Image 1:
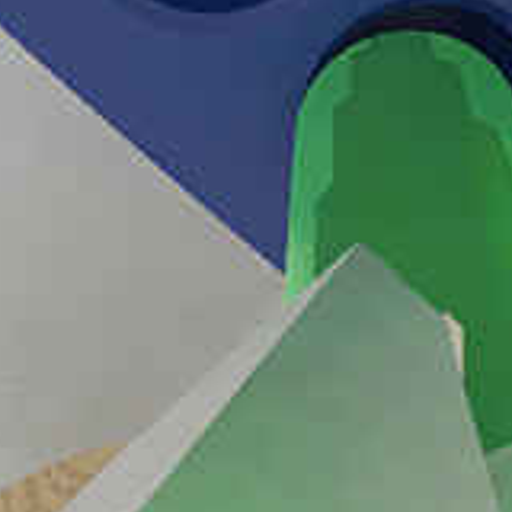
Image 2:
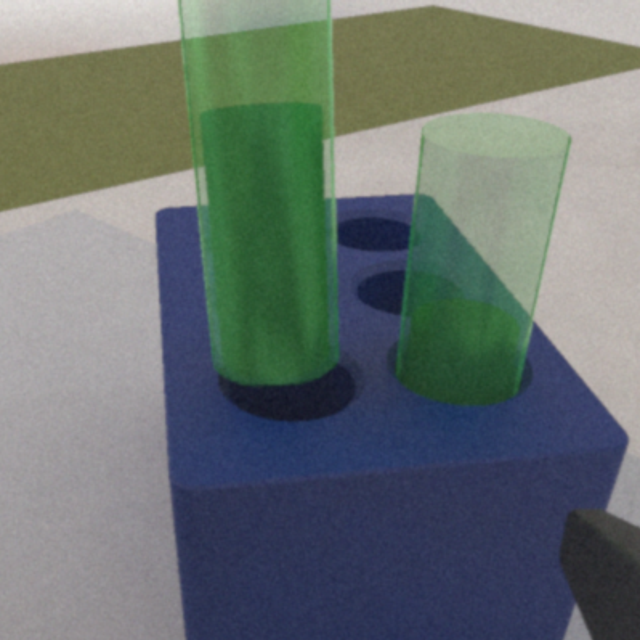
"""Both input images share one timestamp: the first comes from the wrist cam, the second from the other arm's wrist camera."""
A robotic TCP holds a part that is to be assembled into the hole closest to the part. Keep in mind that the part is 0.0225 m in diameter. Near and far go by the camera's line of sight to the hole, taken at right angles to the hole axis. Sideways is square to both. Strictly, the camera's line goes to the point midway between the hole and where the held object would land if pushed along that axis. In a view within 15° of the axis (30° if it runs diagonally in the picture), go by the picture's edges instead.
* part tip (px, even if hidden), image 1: (408, 138)
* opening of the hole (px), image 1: (431, 117)
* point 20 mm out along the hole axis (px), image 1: (477, 210)
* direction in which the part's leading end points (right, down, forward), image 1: [-0.13, -0.37, 0.92]
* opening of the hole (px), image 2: (291, 377)
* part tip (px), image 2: (276, 362)
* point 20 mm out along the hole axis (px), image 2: (293, 276)
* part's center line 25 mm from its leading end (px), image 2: (267, 224)
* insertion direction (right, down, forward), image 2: [0.00, 0.81, 0.58]
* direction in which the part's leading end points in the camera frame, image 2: [0.06, 0.89, 0.45]
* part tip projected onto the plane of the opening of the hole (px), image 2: (276, 375)
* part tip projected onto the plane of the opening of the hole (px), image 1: (404, 127)
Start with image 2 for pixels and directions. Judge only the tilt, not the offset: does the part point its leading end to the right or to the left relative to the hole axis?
right
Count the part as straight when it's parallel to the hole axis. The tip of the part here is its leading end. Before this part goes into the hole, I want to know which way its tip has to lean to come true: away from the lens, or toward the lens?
Away from the lens
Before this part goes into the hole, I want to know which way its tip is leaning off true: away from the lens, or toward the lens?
Toward the lens
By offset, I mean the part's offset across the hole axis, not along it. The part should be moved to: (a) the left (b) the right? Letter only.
b
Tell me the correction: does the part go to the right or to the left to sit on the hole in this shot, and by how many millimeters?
To the right, 3 millimeters
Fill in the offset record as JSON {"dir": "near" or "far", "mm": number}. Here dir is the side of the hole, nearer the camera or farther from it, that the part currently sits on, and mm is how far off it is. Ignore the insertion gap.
{"dir": "far", "mm": 1}
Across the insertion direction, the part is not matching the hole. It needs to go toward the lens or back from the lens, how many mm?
Toward the lens, 1 mm.
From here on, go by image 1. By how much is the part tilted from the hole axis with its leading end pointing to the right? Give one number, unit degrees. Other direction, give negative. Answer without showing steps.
5
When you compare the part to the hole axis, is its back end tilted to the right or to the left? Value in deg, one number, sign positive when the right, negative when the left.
-5
